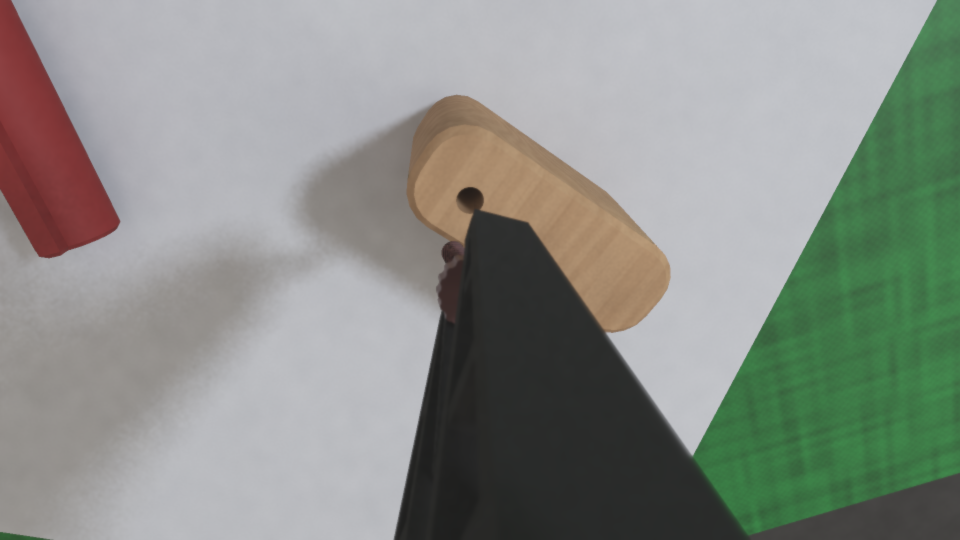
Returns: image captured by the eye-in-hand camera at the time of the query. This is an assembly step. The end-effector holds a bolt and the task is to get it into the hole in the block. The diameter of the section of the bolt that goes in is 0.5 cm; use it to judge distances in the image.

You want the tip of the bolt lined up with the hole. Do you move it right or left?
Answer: right
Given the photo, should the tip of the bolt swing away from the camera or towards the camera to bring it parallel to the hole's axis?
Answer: towards
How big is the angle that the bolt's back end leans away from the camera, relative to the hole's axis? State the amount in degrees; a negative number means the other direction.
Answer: -11.1
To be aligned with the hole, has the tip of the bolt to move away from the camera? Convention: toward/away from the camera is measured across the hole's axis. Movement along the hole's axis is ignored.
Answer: no
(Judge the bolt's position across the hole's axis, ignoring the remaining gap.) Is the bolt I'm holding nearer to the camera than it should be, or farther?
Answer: It's farther than it should be.
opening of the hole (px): [470, 200]
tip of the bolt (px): [453, 252]
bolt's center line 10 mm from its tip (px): [458, 261]
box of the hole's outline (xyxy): [456, 186, 484, 213]
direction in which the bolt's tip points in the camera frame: [-0.15, -0.21, 0.97]
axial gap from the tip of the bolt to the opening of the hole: 3.2 mm
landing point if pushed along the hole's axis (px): [452, 246]
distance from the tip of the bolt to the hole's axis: 10.8 mm
